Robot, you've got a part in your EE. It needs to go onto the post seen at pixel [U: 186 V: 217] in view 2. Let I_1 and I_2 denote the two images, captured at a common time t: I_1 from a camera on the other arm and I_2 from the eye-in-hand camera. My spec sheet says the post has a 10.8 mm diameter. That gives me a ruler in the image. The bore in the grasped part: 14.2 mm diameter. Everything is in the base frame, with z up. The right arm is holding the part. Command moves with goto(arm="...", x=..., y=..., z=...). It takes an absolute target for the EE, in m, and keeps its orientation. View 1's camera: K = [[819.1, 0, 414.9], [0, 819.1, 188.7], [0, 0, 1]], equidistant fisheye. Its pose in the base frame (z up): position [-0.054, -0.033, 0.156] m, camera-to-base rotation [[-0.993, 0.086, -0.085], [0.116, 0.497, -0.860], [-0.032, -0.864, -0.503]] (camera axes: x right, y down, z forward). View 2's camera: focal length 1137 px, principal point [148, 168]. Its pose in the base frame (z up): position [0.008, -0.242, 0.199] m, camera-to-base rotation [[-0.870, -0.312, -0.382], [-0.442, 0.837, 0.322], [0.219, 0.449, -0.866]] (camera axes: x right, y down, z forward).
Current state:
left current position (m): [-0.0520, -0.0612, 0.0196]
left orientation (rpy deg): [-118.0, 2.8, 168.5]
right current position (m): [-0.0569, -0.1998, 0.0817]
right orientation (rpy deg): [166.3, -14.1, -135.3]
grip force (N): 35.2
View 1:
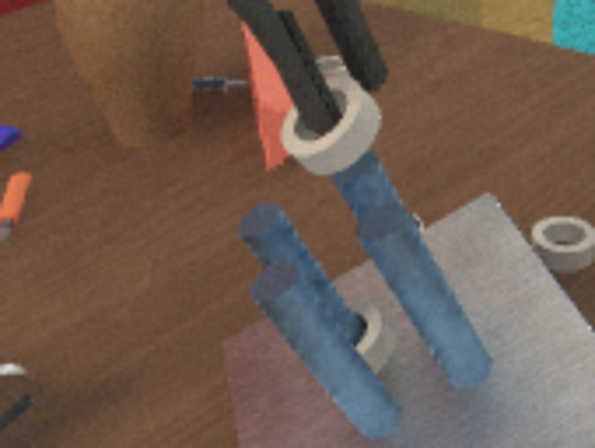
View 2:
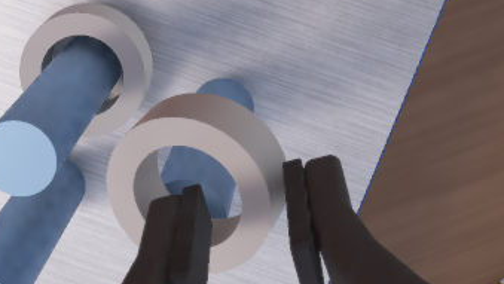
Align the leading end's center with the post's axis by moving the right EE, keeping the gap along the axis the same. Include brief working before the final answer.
Now at [-0.0569, -0.1998, 0.0817]
Move by [-0.0008, 0.0088, -0.0003]
x: -0.0569 - 0.0008 = -0.0577
y: -0.1998 + 0.0088 = -0.1910
z: 0.0817 - 0.0003 = 0.0814
Answer: goto(arm="right", x=-0.0577, y=-0.1910, z=0.0814)
